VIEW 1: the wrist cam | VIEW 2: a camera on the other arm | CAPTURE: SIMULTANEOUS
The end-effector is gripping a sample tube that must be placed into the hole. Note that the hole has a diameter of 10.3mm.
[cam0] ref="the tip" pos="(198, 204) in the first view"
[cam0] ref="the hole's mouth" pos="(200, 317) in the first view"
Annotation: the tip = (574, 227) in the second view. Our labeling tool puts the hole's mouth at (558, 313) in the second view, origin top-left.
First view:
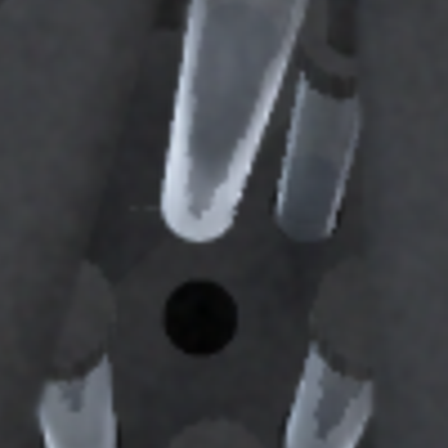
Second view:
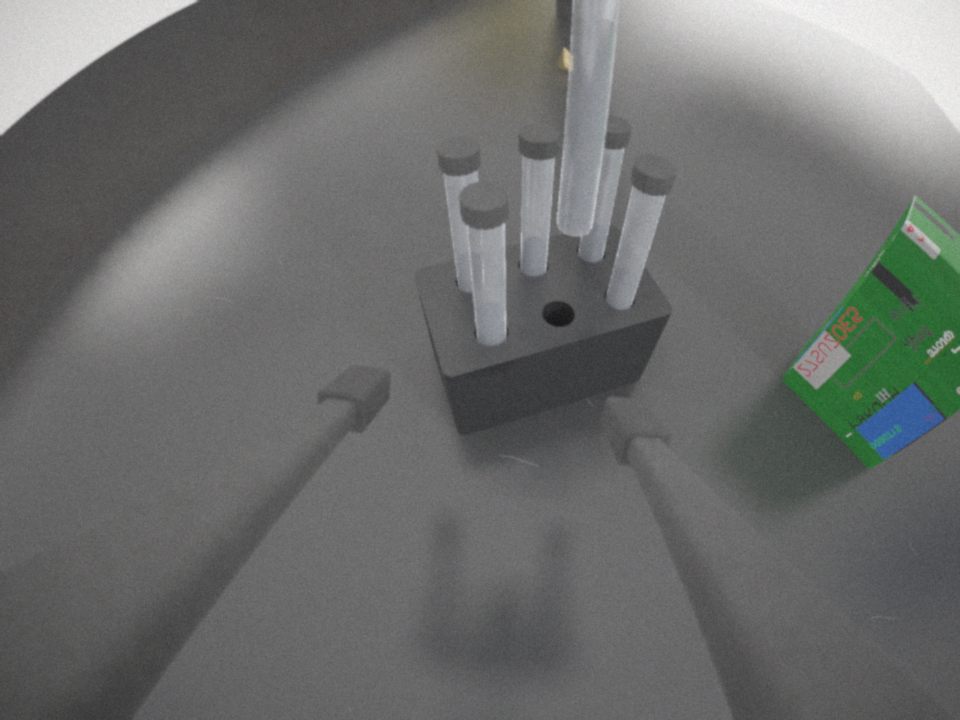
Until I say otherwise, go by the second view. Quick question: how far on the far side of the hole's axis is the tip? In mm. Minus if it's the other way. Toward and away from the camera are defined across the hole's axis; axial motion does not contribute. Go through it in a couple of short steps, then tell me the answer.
The second view: tip at (574, 227), hole at (558, 313)
The first view: tip at (198, 204), hole at (200, 317)
Let g be the gap along the axis, d the offset away from the second view's camera, and s the offset to the right in the second view
s ≈ 0.9 mm
In the second view it looks 21.5 mm out along the axis: 0.62 g + 0.79 d = 21.5
In the first view it looks 11.9 mm out along the axis: 0.3 g - 0.89 d - 0.34 s = 11.9
Solving: g = 36.5 mm, d = -1.4 mm
=> -1.4
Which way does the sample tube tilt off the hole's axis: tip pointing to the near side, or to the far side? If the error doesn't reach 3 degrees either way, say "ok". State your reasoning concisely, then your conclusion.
Tip at (574, 227)
50 mm back along its center line: (594, 20)
If it were straight, that would be at (595, 27)
The difference has a component of 8.5 px to the far side
At about 1.28 px/mm, that's 8.5 / 1.28 = 6.6 mm
Its tail end leans asin(6.6 / 50) = 8° that way, so its tip points to the near side
=> near side
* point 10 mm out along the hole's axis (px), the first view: (202, 291)
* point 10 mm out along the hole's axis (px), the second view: (561, 292)
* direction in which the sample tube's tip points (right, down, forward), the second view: [0.02, 0.64, 0.77]
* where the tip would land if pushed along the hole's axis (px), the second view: (560, 317)
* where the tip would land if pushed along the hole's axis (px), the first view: (191, 309)
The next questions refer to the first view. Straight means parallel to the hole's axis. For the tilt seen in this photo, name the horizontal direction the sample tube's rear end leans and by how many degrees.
Right, 3°
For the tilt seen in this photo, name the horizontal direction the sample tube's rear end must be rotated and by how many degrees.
Left, 3°
